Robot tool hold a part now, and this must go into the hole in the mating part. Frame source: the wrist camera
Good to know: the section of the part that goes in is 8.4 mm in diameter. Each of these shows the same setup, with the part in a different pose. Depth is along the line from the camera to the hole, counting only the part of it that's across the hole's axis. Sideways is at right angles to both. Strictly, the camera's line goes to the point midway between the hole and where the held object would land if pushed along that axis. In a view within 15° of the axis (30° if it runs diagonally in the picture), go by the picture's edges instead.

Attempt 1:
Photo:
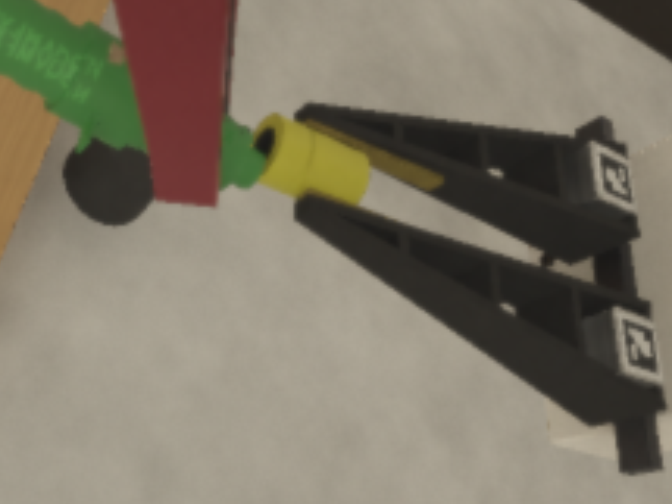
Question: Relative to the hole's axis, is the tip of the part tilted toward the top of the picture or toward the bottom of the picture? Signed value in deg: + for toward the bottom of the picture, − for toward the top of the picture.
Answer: +5.7
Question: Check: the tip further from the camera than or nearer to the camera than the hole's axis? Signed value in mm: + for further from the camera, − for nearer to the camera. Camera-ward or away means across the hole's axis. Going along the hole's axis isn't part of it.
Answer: -3.5
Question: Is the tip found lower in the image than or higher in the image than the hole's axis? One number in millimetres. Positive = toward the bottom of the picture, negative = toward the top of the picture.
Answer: +5.5
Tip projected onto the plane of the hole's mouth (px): [259, 174]

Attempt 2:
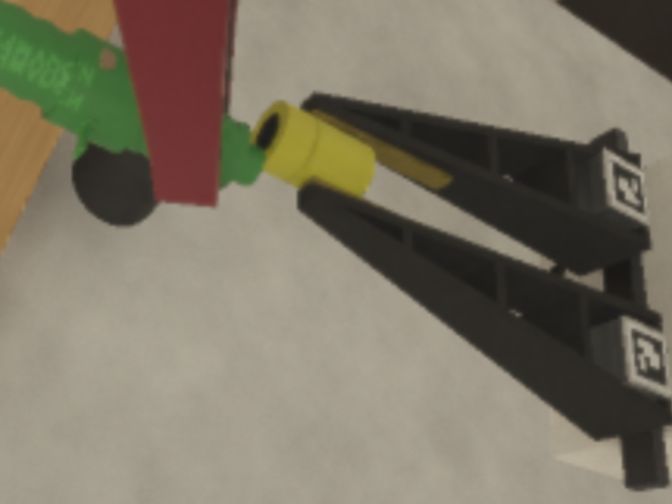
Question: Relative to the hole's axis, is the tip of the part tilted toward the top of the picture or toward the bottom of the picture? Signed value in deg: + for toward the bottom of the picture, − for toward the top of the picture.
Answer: +0.1
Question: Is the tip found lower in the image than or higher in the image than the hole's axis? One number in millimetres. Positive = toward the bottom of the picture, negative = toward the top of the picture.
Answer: +7.4
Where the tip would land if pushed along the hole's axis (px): [254, 168]

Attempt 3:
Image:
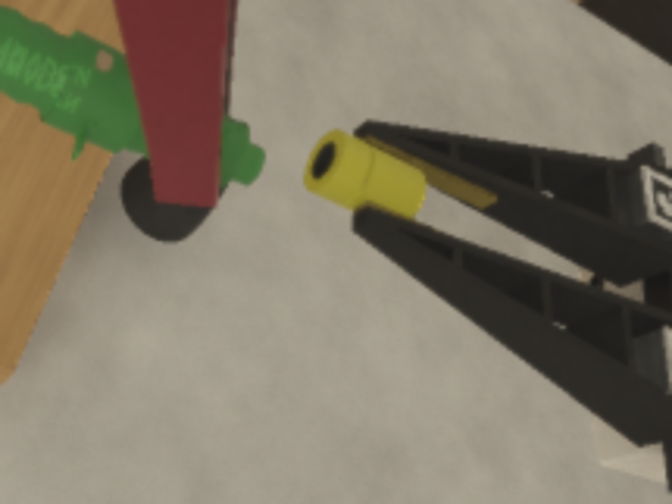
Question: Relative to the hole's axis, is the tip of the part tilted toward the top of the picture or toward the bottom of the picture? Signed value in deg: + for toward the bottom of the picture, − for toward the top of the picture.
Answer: 0.0
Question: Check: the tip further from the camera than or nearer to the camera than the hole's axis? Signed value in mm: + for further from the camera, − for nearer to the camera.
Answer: -6.5
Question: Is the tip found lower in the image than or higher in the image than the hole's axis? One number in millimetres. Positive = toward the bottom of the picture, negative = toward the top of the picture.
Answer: +7.3
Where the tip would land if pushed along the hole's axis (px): [320, 198]

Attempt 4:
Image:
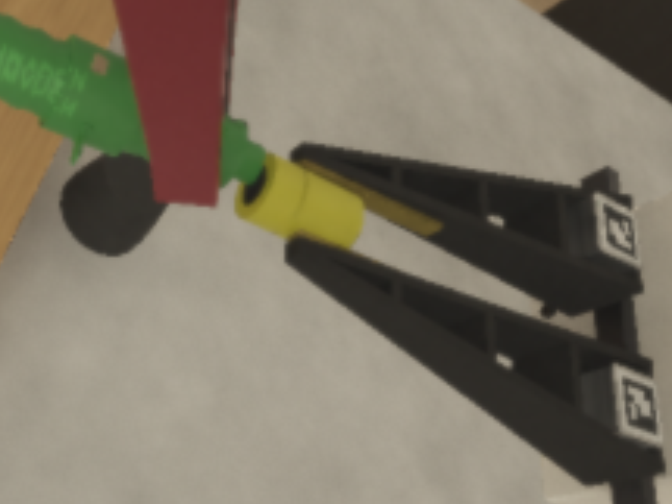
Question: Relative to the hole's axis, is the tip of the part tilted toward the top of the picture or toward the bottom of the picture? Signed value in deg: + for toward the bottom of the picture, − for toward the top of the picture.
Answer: -3.2
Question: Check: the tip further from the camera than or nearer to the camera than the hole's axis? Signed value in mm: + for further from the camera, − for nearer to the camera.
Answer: +3.1
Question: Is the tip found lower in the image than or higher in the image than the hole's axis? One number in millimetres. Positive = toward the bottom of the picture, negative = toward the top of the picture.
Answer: -3.6
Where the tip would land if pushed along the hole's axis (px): [256, 166]

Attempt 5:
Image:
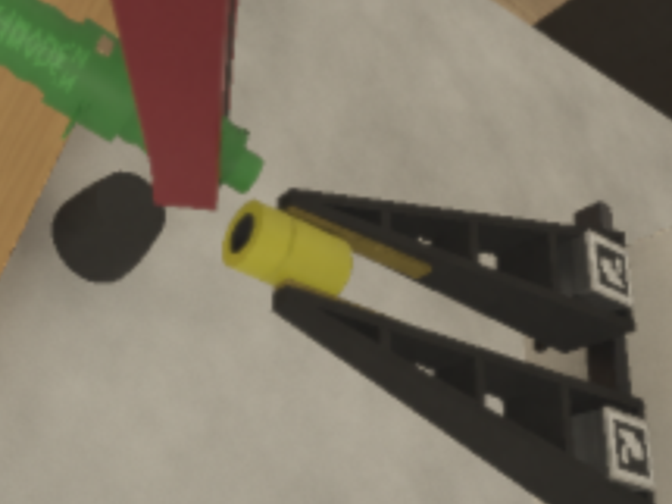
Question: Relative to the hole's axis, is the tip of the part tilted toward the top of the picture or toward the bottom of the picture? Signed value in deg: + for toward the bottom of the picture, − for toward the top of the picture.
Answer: +5.7
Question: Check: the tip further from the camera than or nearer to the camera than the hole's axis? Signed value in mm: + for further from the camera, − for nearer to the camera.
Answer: +4.4
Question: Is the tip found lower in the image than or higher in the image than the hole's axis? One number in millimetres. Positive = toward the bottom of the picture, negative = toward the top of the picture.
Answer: -11.1
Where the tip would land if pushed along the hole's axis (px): [256, 178]

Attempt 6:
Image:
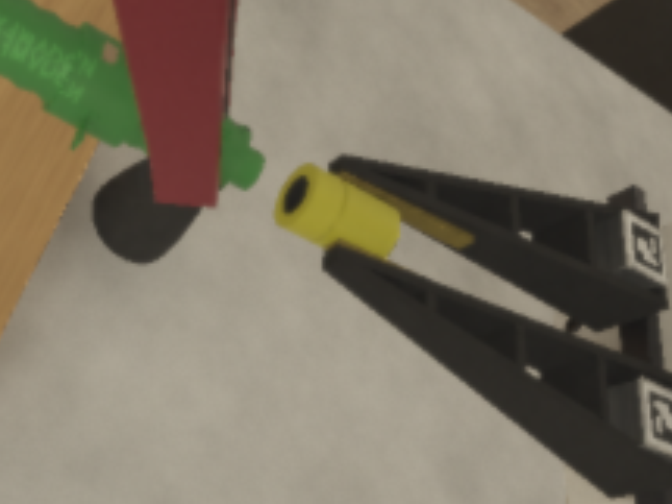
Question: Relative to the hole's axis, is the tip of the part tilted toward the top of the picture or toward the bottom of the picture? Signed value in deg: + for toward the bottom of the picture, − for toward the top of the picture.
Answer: +1.5
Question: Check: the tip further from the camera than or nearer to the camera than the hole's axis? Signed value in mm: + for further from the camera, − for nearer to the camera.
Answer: +1.4
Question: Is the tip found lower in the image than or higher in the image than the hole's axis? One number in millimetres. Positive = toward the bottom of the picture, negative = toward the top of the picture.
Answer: -0.2
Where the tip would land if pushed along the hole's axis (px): [292, 193]

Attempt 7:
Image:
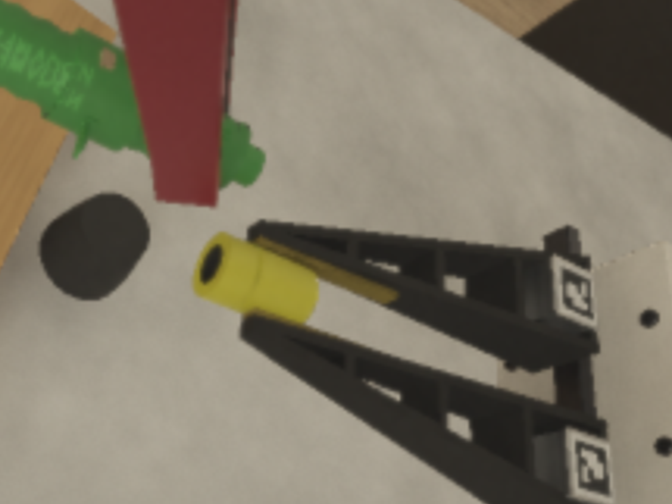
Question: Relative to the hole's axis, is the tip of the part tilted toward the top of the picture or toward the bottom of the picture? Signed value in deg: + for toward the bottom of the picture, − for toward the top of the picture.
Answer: 0.0
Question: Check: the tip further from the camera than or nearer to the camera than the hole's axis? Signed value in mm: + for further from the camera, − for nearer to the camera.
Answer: -0.2
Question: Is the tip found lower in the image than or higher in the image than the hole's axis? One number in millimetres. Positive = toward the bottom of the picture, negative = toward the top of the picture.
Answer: -21.4
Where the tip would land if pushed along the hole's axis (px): [254, 169]

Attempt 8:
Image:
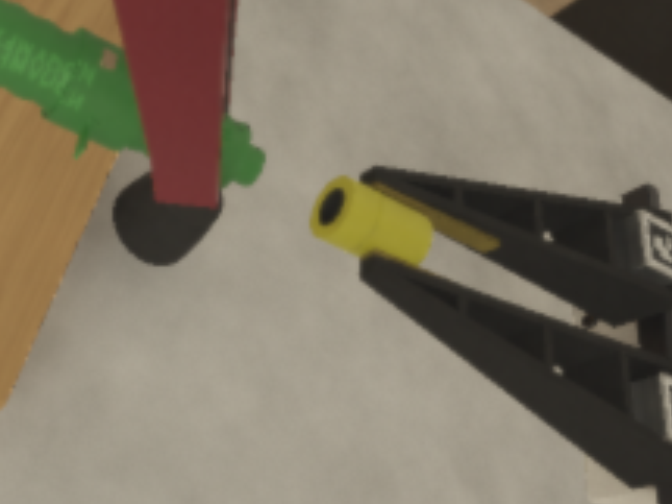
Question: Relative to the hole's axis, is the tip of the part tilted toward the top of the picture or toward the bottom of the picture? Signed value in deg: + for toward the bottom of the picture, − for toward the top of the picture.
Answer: 0.0
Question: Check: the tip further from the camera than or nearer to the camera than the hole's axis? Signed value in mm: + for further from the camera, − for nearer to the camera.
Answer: 0.0
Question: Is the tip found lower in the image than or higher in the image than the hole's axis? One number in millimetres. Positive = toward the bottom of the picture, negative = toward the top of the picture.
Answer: 0.0
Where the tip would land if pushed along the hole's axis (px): [331, 206]
